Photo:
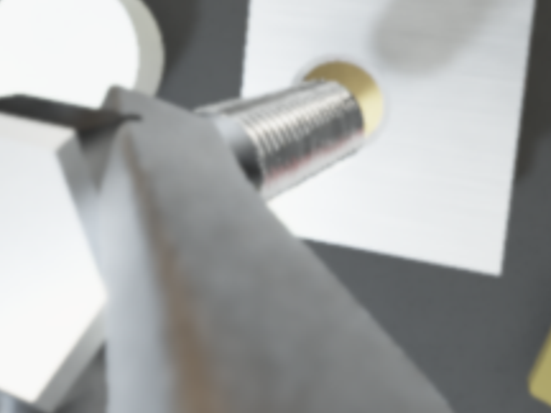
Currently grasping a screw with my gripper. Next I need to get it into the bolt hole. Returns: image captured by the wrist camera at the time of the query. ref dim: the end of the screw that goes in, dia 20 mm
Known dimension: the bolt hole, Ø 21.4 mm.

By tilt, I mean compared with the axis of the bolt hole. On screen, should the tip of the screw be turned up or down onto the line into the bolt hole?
up
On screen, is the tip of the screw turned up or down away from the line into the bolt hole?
down
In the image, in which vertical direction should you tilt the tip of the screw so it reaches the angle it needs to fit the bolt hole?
Up
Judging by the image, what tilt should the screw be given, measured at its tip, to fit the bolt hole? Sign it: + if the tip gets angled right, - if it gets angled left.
-9.7°
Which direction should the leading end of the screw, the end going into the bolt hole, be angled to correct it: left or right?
left
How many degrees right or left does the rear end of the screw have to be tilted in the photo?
9.7° right.
